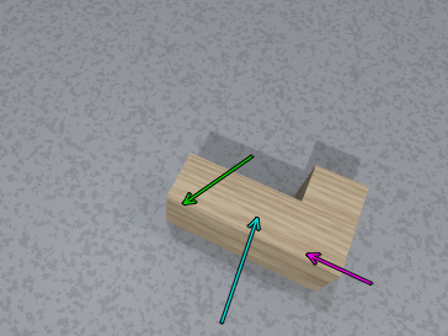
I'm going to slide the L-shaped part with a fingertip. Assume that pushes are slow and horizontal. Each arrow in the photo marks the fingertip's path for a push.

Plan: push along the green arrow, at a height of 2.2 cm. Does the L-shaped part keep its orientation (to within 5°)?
No.
